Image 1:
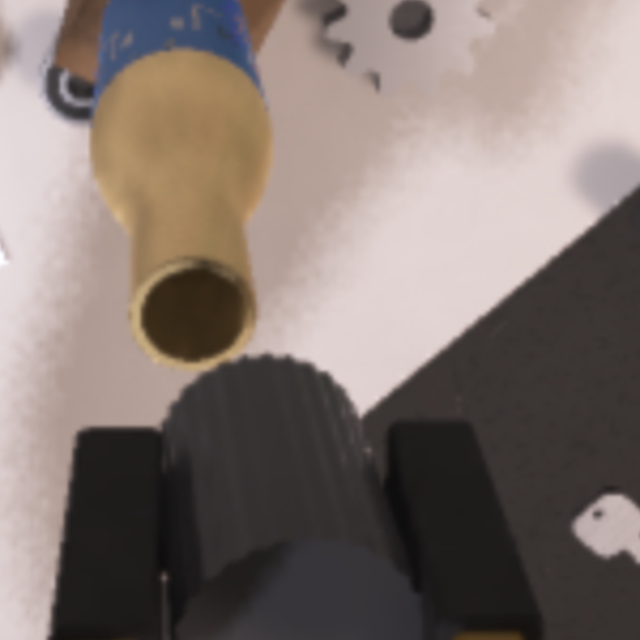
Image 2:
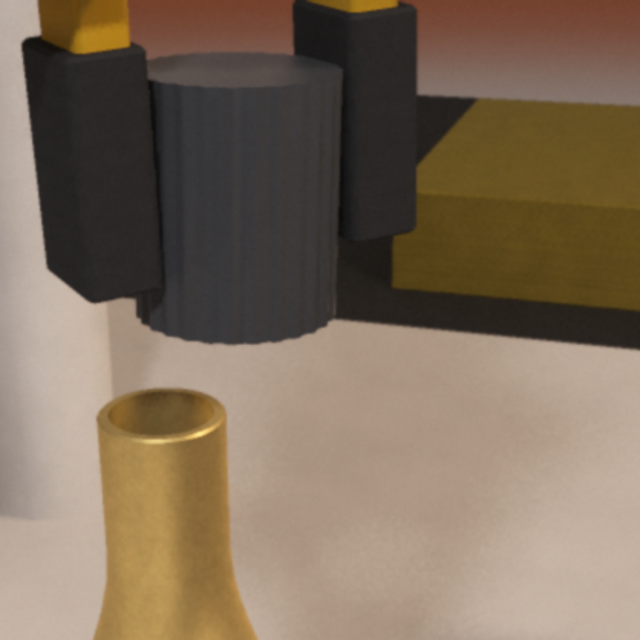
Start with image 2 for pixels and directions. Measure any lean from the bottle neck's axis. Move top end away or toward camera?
toward
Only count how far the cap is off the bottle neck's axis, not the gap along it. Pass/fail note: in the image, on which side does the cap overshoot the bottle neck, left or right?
Right
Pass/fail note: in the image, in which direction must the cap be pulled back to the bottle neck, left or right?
Left
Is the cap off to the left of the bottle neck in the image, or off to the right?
It's off to the right.
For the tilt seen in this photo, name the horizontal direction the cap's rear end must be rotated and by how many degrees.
Left, 2°
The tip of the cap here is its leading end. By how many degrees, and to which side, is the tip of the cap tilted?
2° to the left
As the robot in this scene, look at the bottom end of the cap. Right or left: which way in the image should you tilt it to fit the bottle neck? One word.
right
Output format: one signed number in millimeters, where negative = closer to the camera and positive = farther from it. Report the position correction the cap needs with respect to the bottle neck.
4.1
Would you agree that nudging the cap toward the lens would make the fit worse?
Yes
